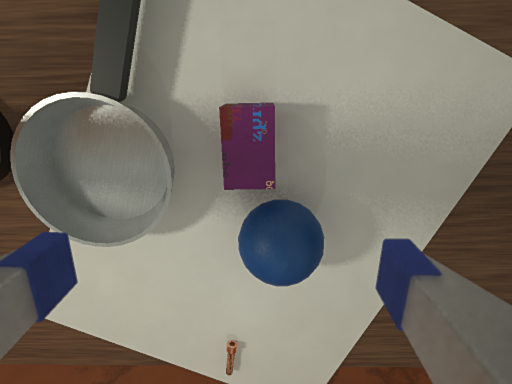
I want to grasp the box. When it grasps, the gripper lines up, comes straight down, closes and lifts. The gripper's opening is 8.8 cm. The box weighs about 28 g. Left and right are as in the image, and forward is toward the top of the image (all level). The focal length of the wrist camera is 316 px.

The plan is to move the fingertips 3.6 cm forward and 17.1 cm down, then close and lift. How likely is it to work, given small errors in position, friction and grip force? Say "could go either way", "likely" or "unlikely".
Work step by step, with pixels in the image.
Open fingertips: (191, 99) and (306, 100)
Their height above the table: 2.8 cm
Way in: clear.
The fingers overlap it by 1.5 cm from their tips.
Width at the pads: 4.0 cm
Once gripped, the pads press on it head-on.
Weight: about 28 g
Center of mass: (249, 144), 3.1 cm horizontally from the middle of where it's gripped
The pads can hold that.
Answer: likely
